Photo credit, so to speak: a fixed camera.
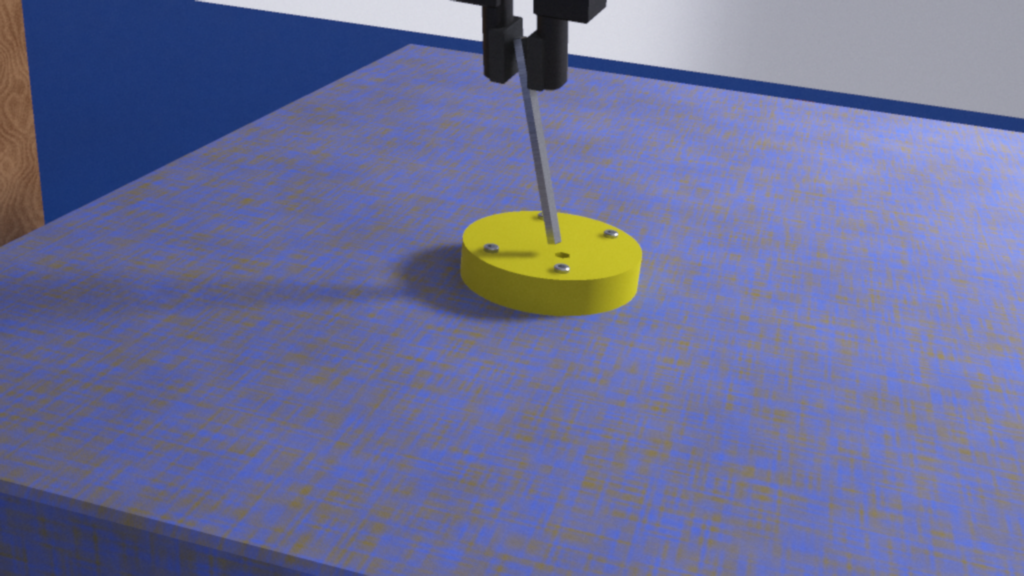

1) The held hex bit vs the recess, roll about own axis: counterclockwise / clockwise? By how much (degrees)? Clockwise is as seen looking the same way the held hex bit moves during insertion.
Unclear from this view: probably between 1 degree clockwise and 29 degrees counterclockwise. A closer look or another angle would help.
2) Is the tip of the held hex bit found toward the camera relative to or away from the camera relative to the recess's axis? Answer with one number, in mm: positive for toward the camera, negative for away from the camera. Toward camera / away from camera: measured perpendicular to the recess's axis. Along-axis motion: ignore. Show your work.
Tip at [554, 242], recess at [562, 255]
Gap along the axis ≈ 4.2 mm
Pushed straight in, it lands at [553, 253]
Its miss has a component of 0.4 px away from the camera
Scale that way ≈ 1.08 px/mm
Offset = 0.4 / 1.08 = 0.4 mm
Answer: -0.4
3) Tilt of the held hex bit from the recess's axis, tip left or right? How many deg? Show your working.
Tip at [554, 242]
50 mm back along its center line: [530, 101]
If it were straight, that would be at [569, 103]
The difference has a component of 39.2 px left
At about 2.99 px/mm, that's 39.2 / 2.99 = 13.1 mm
Its rear end leans asin(13.1 / 50) = 15° that way, so its tip points right
Answer: Right, 15 degrees
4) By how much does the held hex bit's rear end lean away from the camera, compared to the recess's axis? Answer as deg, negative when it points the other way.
7
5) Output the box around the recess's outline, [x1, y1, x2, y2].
[554, 252, 569, 258]
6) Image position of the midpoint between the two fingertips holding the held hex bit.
[525, 78]
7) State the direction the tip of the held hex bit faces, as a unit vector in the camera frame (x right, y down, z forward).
[0.17, 0.94, 0.28]
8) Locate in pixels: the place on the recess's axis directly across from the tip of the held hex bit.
[563, 244]
